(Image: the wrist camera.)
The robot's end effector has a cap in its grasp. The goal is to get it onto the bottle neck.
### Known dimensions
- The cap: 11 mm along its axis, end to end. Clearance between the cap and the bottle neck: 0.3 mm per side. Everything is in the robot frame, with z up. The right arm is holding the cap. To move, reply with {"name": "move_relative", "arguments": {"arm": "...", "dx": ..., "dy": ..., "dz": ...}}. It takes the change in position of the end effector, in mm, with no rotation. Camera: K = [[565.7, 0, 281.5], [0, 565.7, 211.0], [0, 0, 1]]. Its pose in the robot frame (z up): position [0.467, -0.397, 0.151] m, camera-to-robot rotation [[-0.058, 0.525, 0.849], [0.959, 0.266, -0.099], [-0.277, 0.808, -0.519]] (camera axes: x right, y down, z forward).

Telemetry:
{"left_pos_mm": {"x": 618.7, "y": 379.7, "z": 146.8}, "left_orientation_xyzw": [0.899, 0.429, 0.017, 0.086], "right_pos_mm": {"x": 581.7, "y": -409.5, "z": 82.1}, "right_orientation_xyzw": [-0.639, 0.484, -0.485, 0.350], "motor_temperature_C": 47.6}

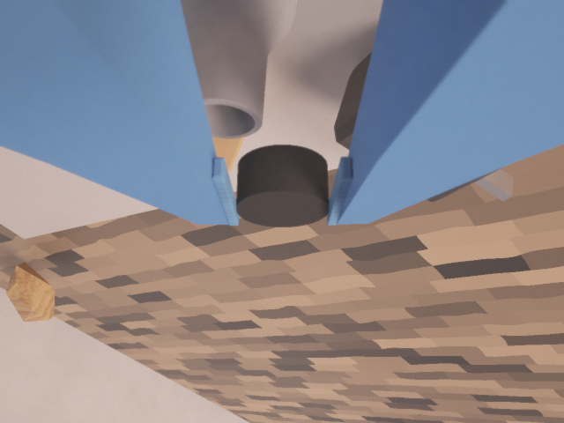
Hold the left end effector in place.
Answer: {"name": "move_relative", "arguments": {"arm": "left", "dx": 0.0, "dy": 0.0, "dz": 0.0}}

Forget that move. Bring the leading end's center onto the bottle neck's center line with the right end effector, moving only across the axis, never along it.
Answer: {"name": "move_relative", "arguments": {"arm": "right", "dx": -15.4, "dy": -12.3, "dz": 6.6}}
